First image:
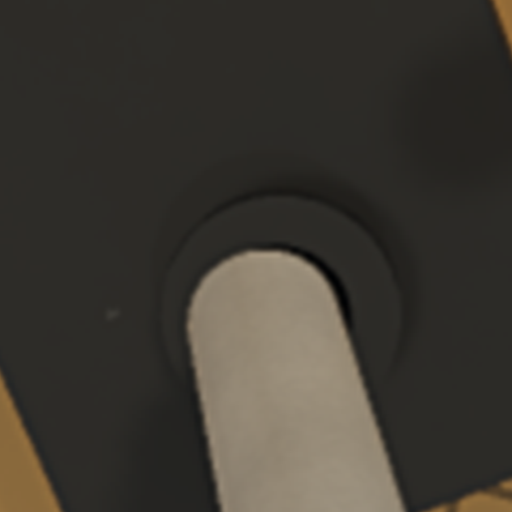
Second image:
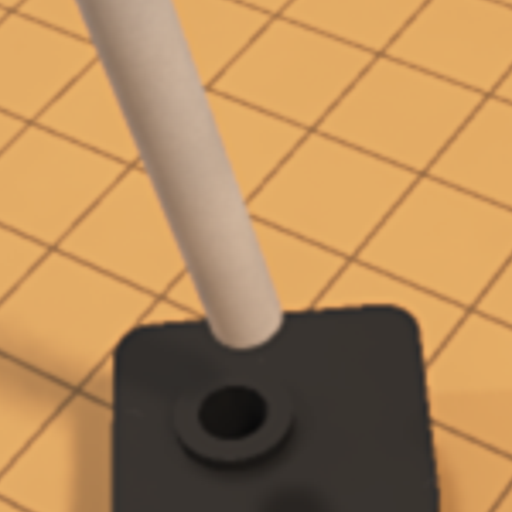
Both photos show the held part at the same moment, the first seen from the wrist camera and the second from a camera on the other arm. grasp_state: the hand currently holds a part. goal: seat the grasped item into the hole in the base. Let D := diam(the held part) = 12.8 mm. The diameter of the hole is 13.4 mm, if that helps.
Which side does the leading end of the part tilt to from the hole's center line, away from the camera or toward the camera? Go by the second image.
away
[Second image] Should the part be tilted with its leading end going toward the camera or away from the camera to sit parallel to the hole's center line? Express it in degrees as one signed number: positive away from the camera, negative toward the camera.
-4
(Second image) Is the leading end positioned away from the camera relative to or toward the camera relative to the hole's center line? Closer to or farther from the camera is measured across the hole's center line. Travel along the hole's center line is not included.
toward
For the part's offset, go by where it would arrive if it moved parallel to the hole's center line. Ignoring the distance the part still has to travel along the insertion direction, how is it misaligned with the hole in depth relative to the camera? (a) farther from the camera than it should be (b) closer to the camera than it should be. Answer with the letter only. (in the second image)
b
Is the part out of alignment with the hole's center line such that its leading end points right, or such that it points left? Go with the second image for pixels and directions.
right
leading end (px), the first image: (263, 323)
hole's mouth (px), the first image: (280, 316)
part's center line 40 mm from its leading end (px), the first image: (306, 492)
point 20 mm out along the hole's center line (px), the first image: (271, 365)
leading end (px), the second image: (246, 317)
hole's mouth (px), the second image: (233, 412)
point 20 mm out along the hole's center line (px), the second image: (221, 342)
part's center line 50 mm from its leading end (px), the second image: (172, 125)
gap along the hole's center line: 28.2 mm
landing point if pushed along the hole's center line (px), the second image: (261, 417)
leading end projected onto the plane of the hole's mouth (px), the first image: (277, 257)
